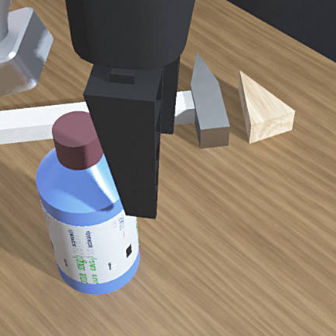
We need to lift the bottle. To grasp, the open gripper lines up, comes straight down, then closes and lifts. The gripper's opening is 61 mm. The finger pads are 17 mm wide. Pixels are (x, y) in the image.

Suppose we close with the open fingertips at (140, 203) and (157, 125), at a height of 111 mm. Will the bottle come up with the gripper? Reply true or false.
false
